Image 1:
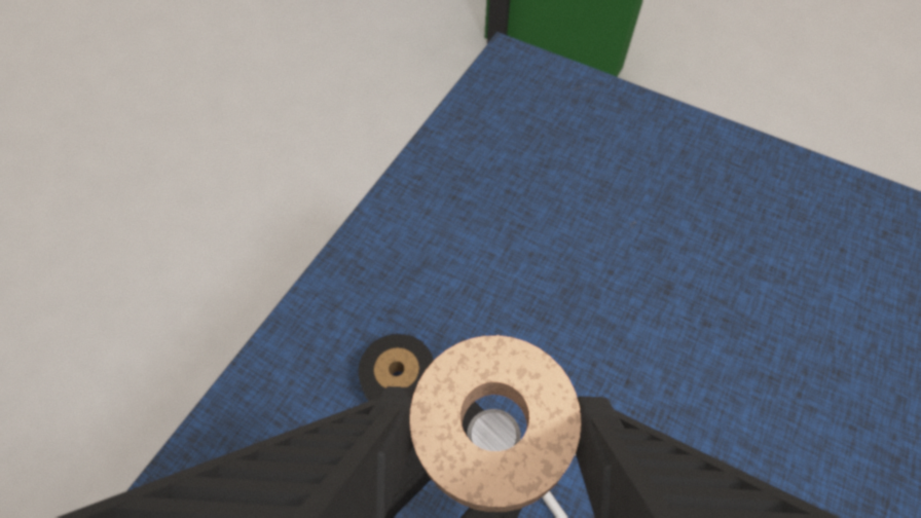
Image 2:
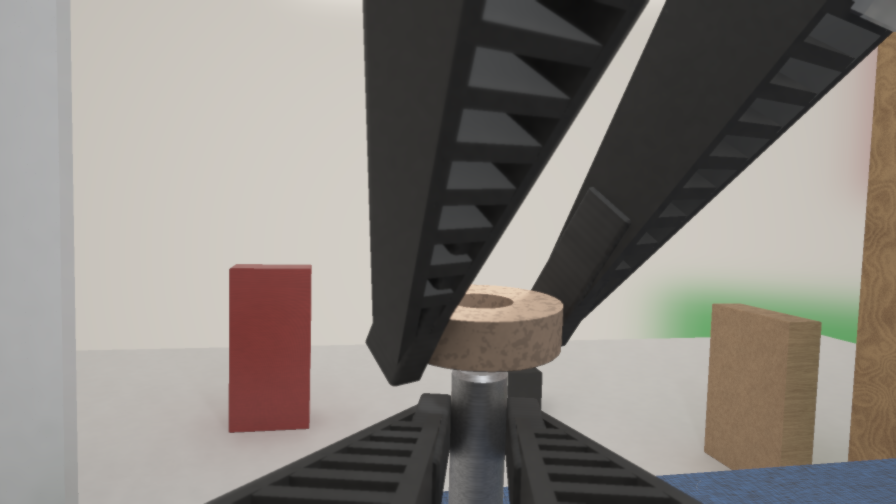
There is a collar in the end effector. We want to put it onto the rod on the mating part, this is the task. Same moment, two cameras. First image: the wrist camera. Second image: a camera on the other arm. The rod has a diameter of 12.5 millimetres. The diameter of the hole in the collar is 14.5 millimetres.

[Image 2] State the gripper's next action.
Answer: It's lined up and straight, so guide it straight on.
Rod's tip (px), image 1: (493,434)
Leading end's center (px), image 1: (494,426)
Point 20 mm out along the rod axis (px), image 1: (494,413)
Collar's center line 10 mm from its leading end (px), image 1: (494,415)
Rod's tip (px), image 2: (480,367)
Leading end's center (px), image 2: (478,345)
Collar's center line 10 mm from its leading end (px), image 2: (480,300)
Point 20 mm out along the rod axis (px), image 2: (483,278)
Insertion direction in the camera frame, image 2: [-0.02, 0.99, 0.14]
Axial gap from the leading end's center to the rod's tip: 5 mm
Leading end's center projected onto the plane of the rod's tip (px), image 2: (478,366)
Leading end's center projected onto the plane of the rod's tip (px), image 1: (494,431)
